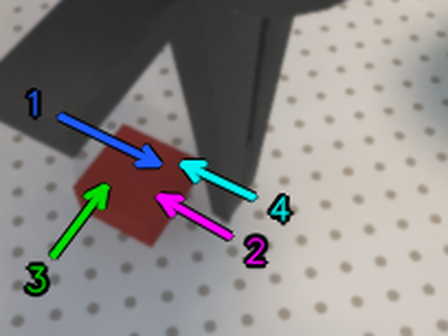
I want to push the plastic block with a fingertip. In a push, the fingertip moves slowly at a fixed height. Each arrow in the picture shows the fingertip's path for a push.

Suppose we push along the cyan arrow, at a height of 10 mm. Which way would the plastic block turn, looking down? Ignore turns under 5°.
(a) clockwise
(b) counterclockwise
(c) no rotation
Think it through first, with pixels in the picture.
The push goes from (252, 197) to (184, 164).
In the picture, it goes mostly left.
The center of mass is at (137, 184). Projected to the push's height, it's at (136, 180).
The push's line passes above the center of mass.
Pushing left, above the center of mass, turns it counterclockwise.
Answer: b
